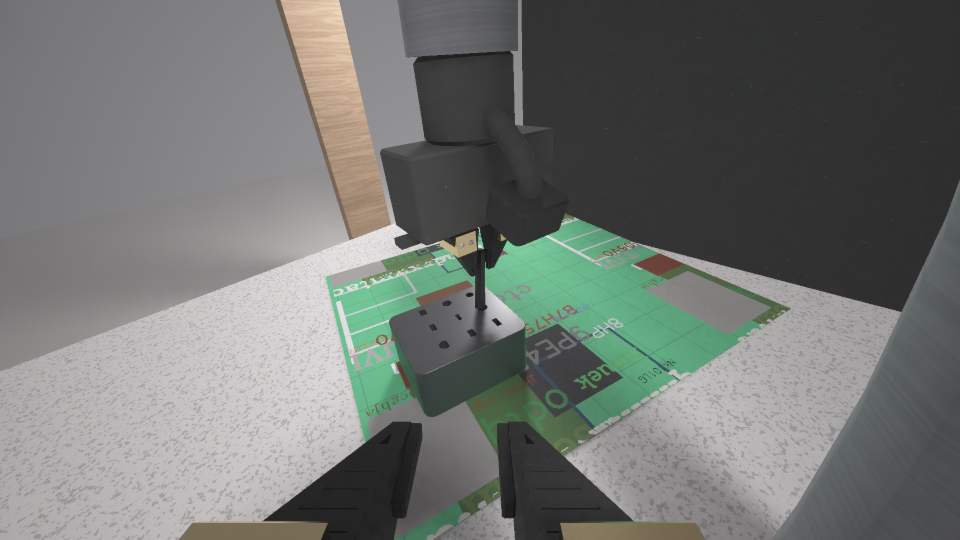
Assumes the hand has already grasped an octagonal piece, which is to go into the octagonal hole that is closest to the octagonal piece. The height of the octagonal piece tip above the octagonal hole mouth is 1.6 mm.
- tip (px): [480, 307]
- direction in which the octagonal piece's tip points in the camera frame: [0.01, 0.99, 0.17]
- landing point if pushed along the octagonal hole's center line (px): [480, 309]

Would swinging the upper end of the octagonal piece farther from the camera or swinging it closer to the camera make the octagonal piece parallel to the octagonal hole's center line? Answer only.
closer

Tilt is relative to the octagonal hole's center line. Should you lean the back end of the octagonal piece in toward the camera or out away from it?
toward
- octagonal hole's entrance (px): [482, 307]

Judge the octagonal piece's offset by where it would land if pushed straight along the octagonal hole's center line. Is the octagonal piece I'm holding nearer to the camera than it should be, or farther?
It's nearer than it should be.

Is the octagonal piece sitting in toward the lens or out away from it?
in
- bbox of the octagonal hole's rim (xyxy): [477, 304, 487, 310]

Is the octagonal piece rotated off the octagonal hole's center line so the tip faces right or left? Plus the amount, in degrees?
left, 5°
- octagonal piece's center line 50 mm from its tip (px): [479, 250]
